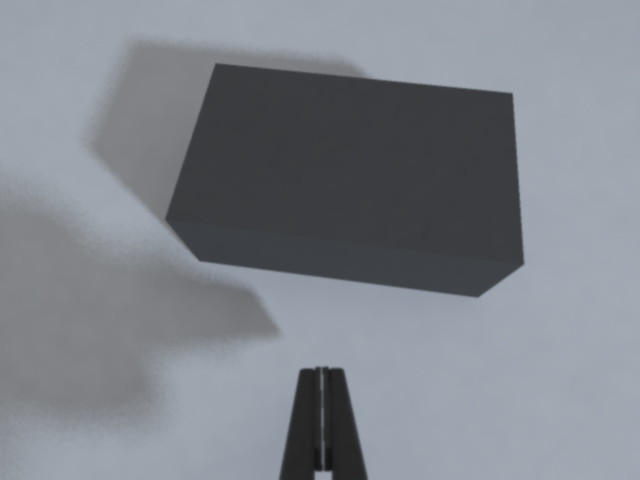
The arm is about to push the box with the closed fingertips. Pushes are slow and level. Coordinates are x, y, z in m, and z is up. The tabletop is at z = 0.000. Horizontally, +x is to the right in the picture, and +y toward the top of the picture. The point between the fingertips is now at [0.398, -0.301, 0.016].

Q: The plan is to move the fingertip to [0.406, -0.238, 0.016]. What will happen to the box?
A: It slides along with almost no turn.

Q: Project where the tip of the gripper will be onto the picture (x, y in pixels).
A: [347, 180]
